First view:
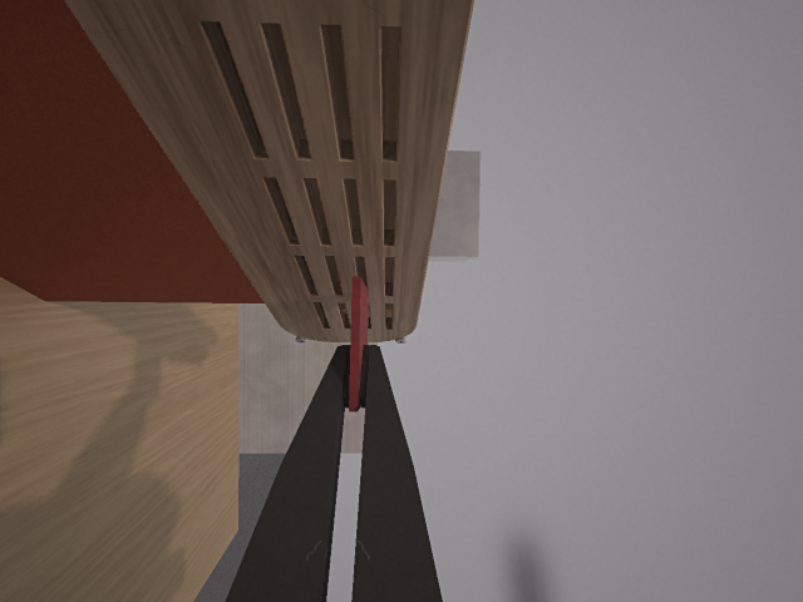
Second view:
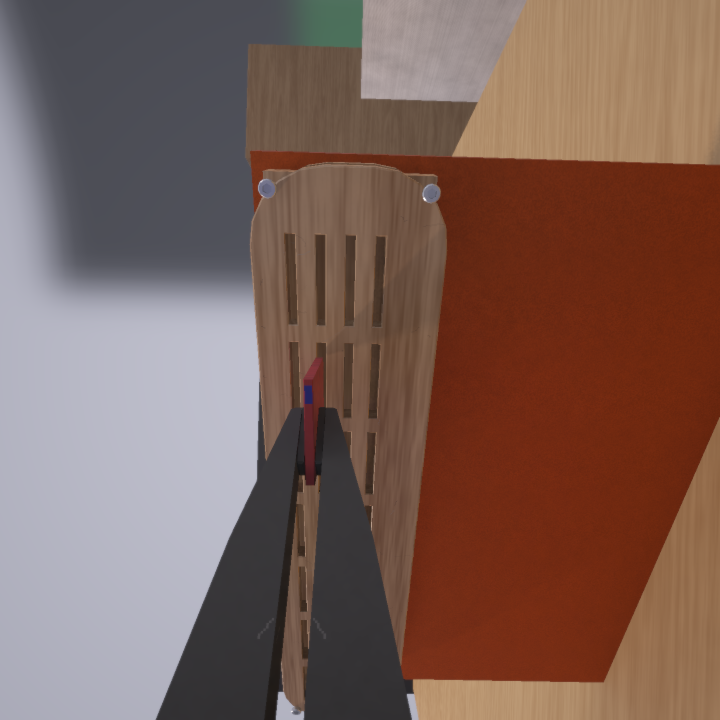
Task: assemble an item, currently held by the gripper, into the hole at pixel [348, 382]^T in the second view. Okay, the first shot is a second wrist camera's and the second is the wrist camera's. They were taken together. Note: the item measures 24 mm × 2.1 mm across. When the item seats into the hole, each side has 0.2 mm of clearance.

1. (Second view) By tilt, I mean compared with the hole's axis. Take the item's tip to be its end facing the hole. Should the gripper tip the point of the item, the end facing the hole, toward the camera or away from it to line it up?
Toward the camera

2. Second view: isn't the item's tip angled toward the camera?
no

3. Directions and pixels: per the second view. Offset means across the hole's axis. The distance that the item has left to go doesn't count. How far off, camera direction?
4.3 mm too far from the camera.

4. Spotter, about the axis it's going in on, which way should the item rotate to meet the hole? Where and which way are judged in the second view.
Clockwise

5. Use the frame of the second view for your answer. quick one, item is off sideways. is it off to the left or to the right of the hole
to the left
